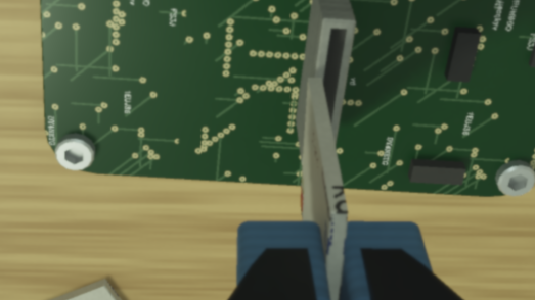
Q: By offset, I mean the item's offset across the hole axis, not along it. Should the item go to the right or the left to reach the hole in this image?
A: The right
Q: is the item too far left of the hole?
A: yes
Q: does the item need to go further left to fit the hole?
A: no
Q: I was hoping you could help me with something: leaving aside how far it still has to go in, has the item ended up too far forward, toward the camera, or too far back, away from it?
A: back
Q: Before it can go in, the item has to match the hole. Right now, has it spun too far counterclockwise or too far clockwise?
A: counterclockwise
